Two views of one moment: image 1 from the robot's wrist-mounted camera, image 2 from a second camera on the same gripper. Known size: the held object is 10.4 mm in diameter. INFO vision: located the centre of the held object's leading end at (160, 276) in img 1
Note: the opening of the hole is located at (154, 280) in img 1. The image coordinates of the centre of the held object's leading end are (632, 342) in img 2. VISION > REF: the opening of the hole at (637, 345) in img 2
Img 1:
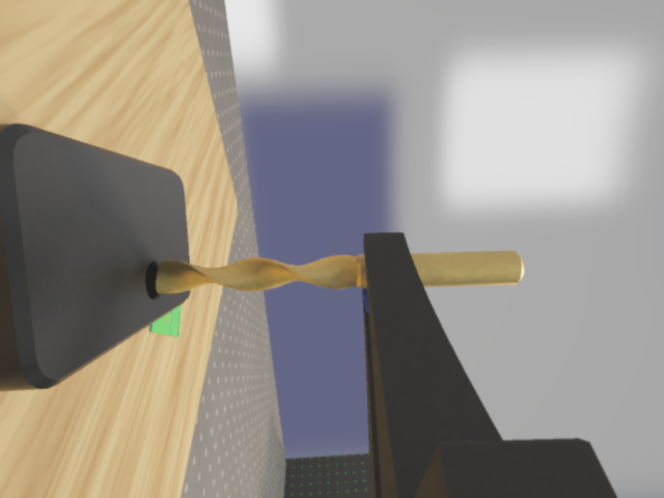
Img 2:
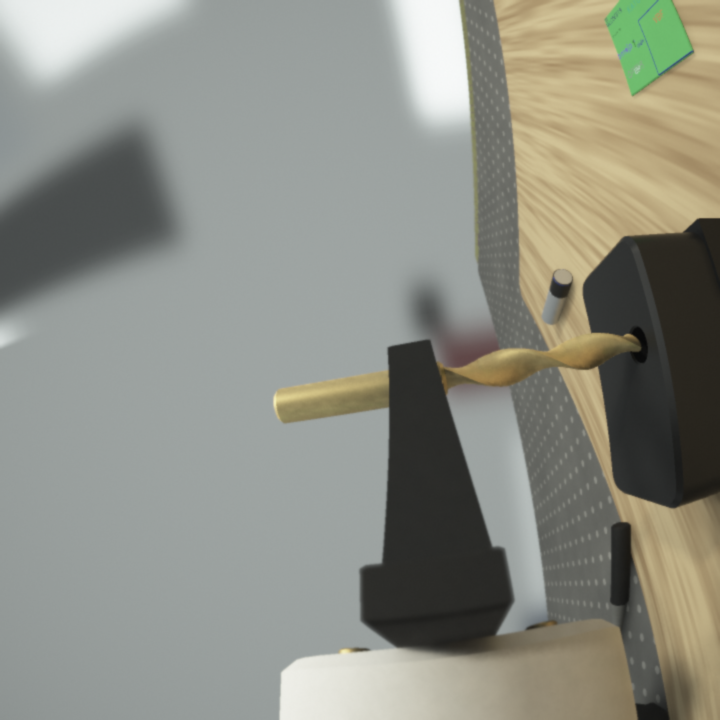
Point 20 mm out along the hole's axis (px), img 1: (222, 277)
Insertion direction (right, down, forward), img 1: [-1.00, 0.05, -0.03]
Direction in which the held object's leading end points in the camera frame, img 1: [-1.00, 0.03, 0.00]
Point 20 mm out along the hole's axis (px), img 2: (580, 354)
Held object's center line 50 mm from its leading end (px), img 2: (478, 372)
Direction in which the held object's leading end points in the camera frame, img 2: [0.97, -0.18, -0.14]
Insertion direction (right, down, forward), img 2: [0.98, -0.14, -0.16]
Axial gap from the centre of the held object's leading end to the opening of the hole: 1.2 mm
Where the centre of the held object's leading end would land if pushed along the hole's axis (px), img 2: (635, 342)
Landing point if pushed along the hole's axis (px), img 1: (156, 276)
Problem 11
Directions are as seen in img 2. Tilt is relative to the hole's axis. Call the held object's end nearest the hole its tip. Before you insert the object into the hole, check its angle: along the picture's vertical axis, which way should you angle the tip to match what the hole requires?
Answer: Down
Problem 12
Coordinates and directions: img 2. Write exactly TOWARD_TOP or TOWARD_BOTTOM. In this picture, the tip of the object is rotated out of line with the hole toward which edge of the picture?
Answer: TOWARD_TOP
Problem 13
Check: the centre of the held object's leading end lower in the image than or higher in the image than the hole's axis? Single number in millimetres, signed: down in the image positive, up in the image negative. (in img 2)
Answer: -1.1
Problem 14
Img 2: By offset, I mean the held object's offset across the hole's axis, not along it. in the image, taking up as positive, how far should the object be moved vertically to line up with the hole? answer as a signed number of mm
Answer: -1.1 mm
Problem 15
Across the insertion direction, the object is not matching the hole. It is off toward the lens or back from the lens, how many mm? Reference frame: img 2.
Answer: Back from the lens, 1.1 mm.
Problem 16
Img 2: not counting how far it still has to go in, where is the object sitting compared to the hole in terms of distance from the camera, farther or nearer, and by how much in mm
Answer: farther, 1.1 mm
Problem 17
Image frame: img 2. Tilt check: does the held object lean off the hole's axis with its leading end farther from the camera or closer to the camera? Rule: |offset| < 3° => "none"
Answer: none
